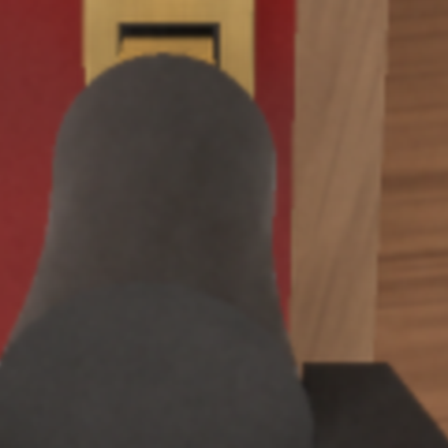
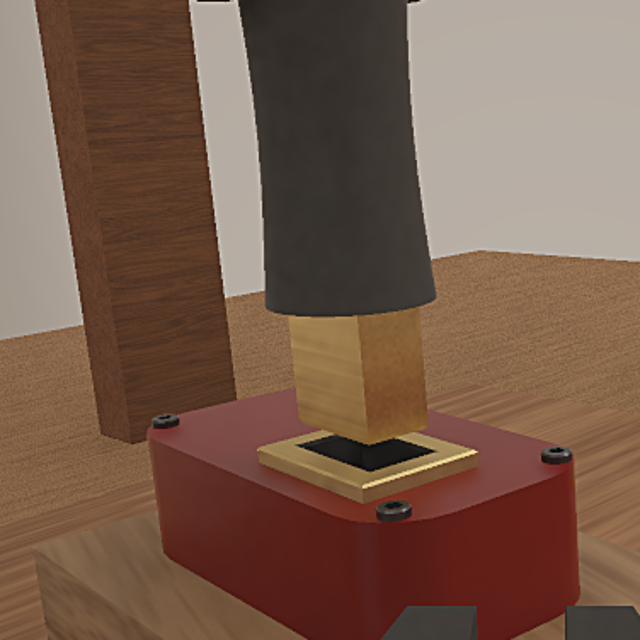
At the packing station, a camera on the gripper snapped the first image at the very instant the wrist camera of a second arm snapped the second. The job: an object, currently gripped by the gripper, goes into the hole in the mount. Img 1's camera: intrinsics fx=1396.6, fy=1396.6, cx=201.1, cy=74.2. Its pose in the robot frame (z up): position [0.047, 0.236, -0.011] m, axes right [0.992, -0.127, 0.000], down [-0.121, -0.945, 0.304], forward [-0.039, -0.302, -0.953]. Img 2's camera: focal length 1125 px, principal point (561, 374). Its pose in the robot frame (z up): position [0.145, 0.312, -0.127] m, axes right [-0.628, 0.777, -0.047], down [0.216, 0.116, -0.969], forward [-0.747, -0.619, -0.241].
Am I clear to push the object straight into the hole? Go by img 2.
Yes. It's lined up and straight, so guide it straight in.
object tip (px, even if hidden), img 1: (168, 113)
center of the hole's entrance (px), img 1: (169, 103)
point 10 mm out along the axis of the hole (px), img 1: (167, 130)
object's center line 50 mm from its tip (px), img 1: (156, 296)
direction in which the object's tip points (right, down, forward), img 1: [0.00, -0.30, 0.95]
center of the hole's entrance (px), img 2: (365, 448)
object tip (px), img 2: (363, 426)
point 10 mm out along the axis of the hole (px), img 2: (359, 386)
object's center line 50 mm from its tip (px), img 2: (332, 97)
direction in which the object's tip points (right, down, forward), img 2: [0.05, 0.97, 0.24]
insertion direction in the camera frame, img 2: [0.05, 0.97, 0.24]
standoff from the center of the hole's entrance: 3.7 mm
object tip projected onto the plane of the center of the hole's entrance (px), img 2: (365, 448)
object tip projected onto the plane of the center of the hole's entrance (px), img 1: (169, 103)
